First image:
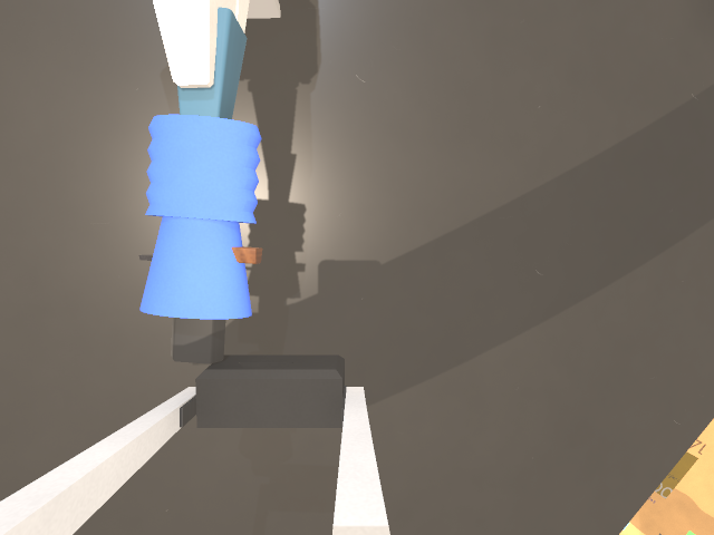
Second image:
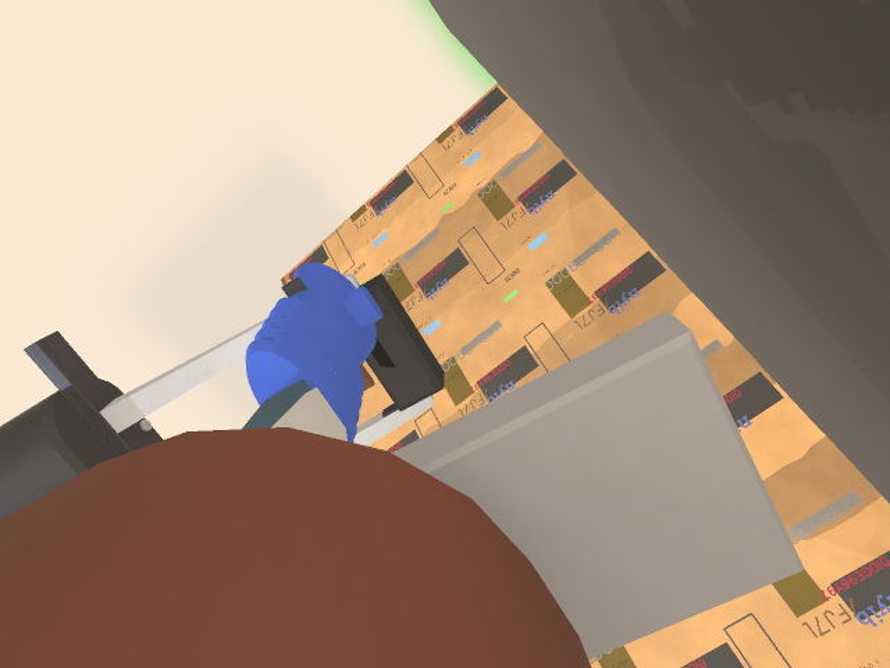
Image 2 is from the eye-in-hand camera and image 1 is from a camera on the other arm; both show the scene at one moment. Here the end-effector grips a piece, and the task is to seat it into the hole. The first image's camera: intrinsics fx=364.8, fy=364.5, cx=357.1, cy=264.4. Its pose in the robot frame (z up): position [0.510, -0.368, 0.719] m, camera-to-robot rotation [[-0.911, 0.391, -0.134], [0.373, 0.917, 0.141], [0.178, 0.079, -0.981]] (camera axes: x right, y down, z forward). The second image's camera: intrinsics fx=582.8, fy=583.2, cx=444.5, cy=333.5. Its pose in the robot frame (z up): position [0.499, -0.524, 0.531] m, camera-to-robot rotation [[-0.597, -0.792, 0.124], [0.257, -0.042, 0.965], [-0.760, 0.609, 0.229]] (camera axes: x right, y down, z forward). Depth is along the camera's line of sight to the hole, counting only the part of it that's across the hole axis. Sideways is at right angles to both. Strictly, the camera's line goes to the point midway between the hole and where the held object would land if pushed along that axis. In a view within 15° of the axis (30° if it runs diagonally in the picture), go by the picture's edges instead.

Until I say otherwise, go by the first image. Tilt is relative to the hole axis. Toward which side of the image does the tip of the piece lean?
Left
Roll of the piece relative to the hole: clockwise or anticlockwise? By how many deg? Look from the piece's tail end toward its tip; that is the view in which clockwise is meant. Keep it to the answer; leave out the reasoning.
0 deg
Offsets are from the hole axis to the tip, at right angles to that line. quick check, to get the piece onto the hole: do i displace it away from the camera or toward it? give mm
toward the camera, 8 mm
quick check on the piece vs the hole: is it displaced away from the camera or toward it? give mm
away from the camera, 8 mm
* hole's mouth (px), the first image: (264, 364)
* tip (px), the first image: (194, 360)
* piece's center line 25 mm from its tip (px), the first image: (198, 285)
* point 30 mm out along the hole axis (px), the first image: (262, 273)
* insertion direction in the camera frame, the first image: [0.00, 1.00, 0.07]
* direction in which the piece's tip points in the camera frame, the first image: [-0.07, 1.00, 0.06]
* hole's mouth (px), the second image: (376, 349)
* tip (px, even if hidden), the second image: (341, 294)
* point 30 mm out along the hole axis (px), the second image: (365, 385)
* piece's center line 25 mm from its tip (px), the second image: (331, 322)
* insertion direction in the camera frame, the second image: [0.00, -0.34, 0.94]
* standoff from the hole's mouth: 1 mm
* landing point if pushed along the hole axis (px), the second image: (342, 294)
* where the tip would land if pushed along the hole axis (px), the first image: (194, 363)
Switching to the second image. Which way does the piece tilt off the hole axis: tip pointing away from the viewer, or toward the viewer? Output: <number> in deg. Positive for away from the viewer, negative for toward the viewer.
-2
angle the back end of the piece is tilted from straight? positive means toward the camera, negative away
-2°
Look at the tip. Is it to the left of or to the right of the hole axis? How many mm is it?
left, 19 mm
